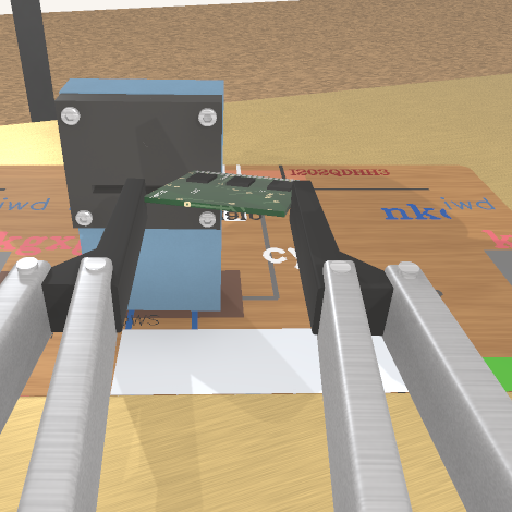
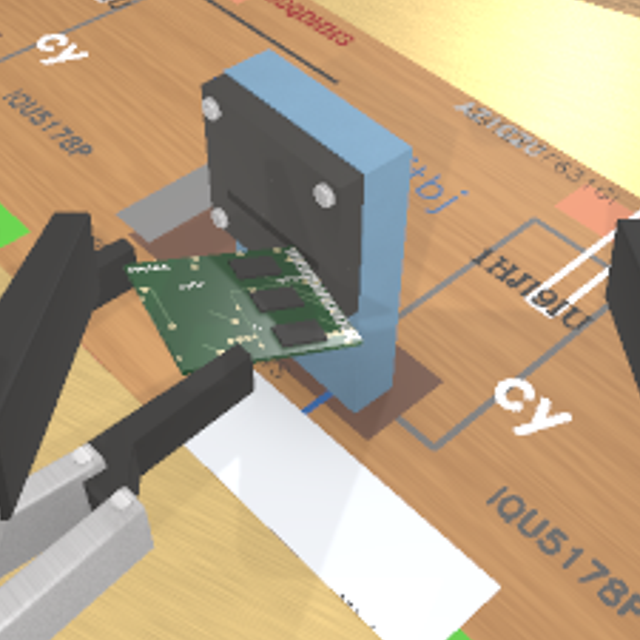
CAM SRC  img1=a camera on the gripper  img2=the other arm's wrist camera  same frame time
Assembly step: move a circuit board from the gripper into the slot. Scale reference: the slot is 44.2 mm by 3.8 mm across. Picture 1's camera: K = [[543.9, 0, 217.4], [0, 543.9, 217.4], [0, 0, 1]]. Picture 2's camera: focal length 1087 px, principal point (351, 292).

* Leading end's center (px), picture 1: (247, 177)
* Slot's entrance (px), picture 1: (146, 189)
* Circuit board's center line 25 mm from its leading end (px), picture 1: (232, 189)
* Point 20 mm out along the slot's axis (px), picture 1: (139, 214)
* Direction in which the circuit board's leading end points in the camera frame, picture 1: [0.25, -0.23, 0.94]
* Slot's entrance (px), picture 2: (272, 229)
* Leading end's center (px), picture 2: (327, 293)
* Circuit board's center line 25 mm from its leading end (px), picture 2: (246, 304)
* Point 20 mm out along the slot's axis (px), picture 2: (220, 259)
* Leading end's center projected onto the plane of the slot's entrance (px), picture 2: (361, 271)
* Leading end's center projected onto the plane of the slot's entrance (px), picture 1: (246, 162)

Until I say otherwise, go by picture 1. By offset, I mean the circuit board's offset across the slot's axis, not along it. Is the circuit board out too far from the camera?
No

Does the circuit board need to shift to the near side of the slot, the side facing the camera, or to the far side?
far

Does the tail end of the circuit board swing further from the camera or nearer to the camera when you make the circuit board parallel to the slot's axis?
Further

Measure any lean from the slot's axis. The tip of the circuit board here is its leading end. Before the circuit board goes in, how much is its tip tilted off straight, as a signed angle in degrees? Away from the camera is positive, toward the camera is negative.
+15.0°

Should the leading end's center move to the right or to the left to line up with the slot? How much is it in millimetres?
39 mm left

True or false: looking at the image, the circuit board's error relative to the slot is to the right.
True

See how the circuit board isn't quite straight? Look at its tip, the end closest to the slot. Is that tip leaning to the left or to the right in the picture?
Right

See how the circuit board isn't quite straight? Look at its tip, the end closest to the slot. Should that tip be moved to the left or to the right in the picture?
Left

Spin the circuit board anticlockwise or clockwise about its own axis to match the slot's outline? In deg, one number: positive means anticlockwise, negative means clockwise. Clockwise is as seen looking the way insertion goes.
0.0
